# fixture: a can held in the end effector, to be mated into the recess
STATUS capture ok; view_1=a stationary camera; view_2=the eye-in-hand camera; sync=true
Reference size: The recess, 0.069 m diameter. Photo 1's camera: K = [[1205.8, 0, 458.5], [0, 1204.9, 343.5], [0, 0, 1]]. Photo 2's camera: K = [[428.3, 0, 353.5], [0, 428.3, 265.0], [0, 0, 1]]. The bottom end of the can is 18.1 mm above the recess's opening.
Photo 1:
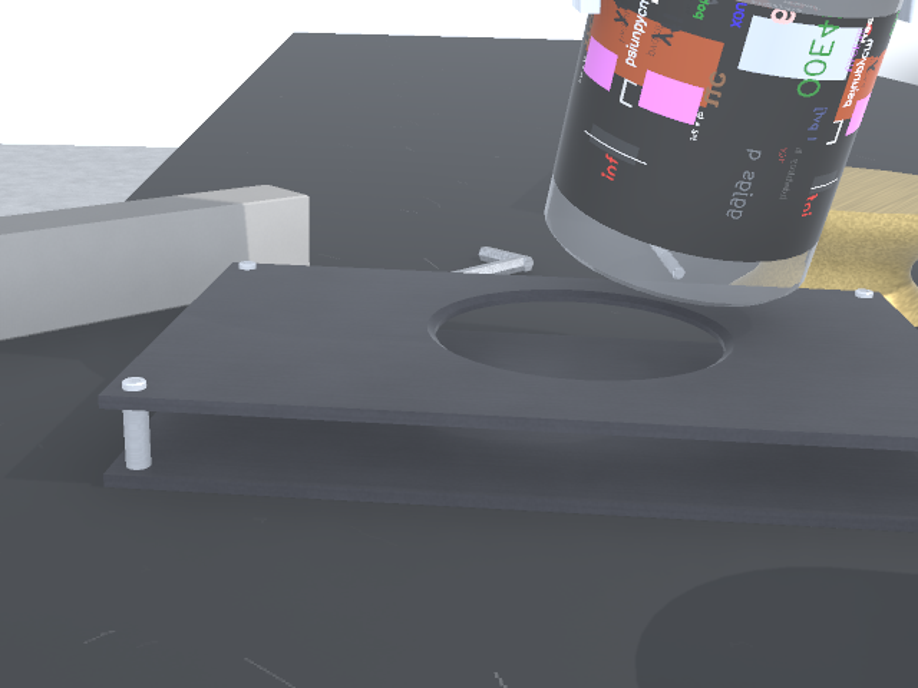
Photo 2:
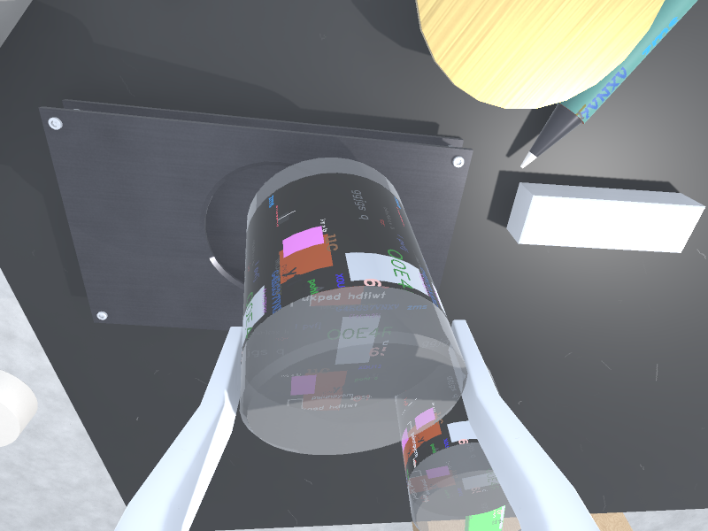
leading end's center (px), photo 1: (672, 243)
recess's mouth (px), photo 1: (579, 329)
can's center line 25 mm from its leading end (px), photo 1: (699, 150)
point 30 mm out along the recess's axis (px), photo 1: (586, 206)
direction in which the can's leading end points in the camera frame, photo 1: [-0.16, 0.85, 0.51]
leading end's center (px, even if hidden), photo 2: (326, 223)
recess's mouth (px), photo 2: (277, 236)
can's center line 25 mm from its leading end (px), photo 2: (333, 264)
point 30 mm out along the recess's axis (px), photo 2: (268, 268)
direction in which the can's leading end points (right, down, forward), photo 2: [-0.15, -0.69, 0.71]
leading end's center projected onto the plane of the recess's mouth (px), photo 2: (327, 207)
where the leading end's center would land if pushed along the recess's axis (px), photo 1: (666, 313)
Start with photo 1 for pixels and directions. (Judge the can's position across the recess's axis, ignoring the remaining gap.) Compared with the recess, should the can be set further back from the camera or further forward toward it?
Further forward
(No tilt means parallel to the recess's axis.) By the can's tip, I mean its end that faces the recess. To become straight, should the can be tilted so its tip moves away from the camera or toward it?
It should be tilted so its tip moves toward the camera.
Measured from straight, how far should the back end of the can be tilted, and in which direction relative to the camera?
11.8°, away from the camera
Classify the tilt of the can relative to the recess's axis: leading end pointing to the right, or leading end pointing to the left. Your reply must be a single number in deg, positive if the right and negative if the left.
-9.6
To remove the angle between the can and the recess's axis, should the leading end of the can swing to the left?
no
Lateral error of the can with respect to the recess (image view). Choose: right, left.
Right
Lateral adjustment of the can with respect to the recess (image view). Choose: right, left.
Left
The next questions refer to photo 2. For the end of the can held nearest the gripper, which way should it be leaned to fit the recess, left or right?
left
